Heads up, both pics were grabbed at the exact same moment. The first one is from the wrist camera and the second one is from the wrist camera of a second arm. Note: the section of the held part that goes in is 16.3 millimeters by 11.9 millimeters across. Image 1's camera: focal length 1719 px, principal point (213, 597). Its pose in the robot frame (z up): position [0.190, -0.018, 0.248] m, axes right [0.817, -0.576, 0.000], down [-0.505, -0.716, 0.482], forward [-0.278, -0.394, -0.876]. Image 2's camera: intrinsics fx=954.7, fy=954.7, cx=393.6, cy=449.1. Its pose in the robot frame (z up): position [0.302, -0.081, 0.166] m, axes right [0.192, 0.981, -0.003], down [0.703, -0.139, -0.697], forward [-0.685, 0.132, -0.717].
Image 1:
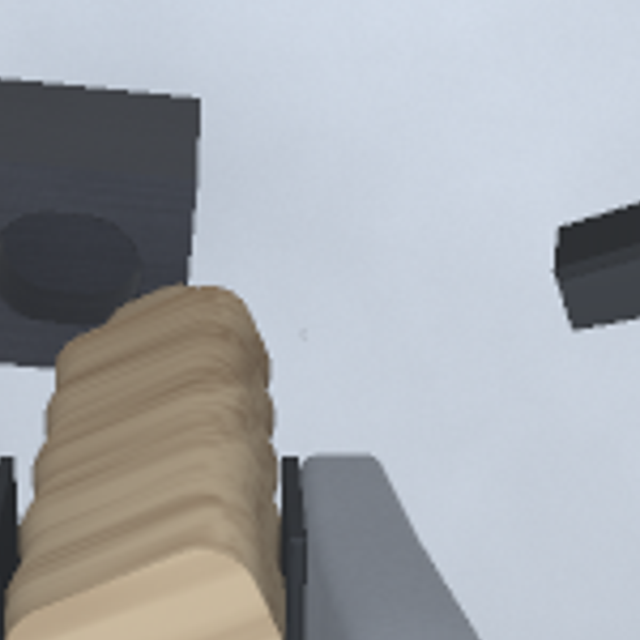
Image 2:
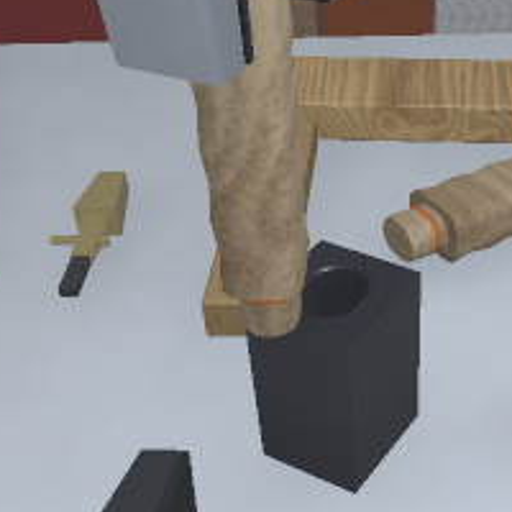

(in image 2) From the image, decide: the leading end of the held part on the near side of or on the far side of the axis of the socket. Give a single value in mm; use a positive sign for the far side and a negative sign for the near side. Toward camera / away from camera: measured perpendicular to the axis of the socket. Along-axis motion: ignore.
-6.3

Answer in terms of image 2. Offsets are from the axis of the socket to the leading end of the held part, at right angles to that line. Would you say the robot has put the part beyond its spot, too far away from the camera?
No

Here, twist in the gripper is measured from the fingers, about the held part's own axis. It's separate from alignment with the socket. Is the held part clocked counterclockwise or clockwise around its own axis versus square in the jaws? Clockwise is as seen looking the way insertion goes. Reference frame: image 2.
counterclockwise

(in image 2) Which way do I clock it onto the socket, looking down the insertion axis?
Clockwise

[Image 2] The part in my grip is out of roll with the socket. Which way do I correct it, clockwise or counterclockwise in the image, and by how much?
Clockwise, by 29.2°.

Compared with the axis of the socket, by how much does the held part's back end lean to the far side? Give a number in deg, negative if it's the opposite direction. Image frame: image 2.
0.0

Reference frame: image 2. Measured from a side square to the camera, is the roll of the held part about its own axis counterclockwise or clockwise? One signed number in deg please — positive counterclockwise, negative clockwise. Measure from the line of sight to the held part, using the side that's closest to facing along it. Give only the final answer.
-9.7

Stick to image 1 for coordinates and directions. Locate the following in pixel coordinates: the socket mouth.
(65, 271)

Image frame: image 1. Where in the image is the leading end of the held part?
(165, 334)

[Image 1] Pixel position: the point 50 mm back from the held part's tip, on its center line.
(153, 509)

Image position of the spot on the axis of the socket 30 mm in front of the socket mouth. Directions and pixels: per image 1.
(44, 359)

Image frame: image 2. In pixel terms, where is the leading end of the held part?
(272, 313)

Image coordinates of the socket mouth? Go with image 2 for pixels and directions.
(333, 291)

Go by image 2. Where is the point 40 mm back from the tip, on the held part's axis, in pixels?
(251, 133)

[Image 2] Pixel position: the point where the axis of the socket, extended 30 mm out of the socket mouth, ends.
(326, 162)

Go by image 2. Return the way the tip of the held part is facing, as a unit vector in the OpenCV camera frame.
[0.00, 0.70, 0.72]

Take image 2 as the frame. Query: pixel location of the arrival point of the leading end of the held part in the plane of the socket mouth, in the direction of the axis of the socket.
(272, 313)

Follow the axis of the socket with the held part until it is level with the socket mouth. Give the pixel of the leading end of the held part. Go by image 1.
(165, 334)

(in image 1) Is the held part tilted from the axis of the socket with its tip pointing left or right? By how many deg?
0.0°

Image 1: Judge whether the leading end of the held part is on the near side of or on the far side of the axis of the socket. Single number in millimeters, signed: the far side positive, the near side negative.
6.0

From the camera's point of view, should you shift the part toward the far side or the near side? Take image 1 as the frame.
The near side
